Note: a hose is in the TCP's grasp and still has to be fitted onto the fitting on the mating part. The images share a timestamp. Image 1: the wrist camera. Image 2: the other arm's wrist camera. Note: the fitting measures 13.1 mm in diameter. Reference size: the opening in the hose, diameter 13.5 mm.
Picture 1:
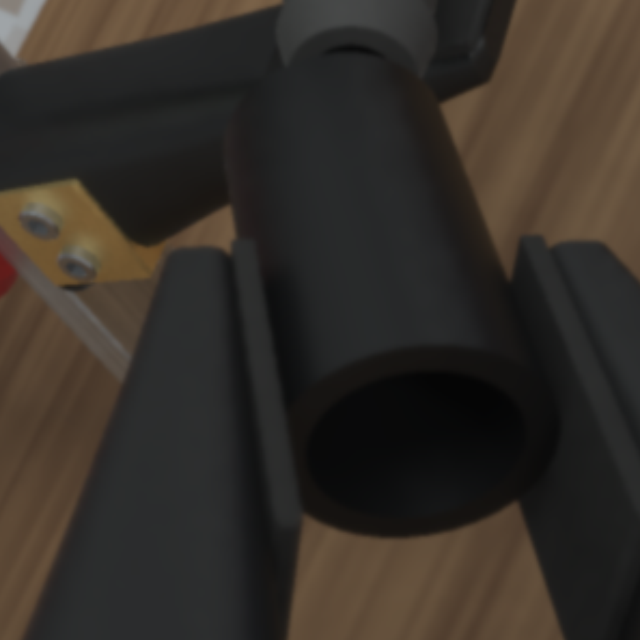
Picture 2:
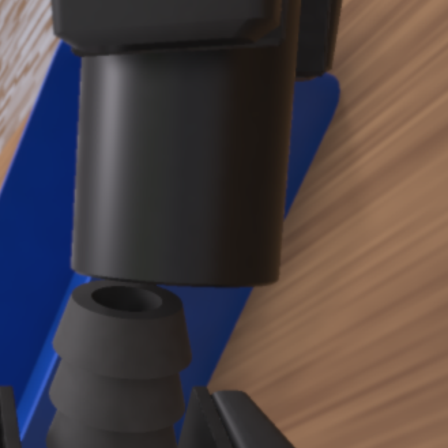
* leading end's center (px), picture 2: (171, 275)
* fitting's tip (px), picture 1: (352, 76)
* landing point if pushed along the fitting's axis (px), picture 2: (167, 311)
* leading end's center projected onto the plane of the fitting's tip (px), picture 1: (335, 113)
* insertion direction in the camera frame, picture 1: [0.20, -0.64, 0.74]
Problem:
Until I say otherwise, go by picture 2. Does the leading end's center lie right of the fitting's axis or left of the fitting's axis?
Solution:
right
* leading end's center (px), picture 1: (332, 142)
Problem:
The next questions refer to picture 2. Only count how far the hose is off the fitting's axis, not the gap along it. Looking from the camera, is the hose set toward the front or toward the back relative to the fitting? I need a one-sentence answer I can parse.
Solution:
It is set toward the front.
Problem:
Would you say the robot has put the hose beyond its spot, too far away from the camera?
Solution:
No
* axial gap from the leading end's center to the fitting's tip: 0.35 cm
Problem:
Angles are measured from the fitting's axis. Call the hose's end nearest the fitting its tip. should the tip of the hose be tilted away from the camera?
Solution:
yes
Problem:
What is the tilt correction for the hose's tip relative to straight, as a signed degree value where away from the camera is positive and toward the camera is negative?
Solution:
+14°
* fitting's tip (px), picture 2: (126, 298)
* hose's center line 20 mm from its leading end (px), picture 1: (380, 320)
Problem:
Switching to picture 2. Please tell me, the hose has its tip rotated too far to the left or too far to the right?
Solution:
Too far to the right.
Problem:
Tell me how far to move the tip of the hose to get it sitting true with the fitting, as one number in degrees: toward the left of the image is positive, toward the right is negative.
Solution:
3°
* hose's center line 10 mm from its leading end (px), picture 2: (178, 162)
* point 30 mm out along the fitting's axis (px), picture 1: (328, 380)
